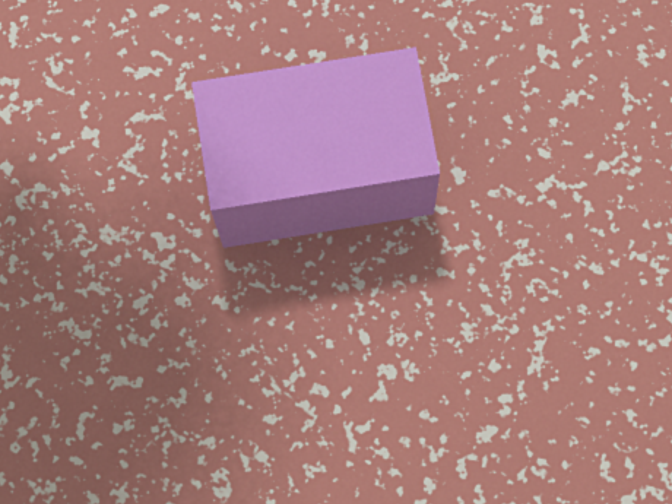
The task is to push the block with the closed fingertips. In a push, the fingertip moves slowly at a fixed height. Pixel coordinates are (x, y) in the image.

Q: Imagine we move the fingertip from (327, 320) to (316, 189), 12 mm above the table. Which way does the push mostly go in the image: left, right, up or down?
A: up

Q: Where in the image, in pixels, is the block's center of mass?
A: (316, 150)

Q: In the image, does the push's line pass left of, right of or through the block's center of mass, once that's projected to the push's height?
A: Through it

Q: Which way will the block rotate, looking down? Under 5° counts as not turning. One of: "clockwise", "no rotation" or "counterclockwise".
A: no rotation
